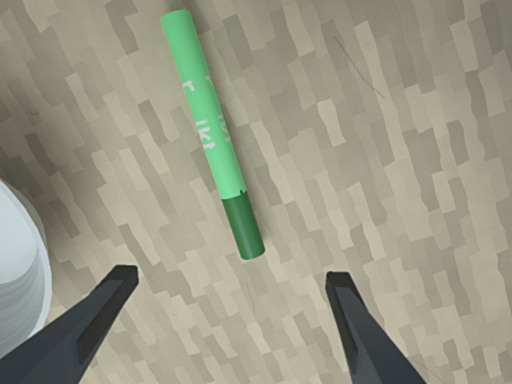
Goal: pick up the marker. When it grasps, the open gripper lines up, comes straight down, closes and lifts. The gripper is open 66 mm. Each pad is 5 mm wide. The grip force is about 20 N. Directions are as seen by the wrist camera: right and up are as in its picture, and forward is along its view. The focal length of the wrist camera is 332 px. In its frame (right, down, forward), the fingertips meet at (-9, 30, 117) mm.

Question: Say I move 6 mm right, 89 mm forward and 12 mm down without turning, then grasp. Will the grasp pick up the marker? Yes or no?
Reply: No

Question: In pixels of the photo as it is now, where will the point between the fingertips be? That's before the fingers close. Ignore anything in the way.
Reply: (252, 260)

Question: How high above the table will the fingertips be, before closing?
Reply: 9 mm
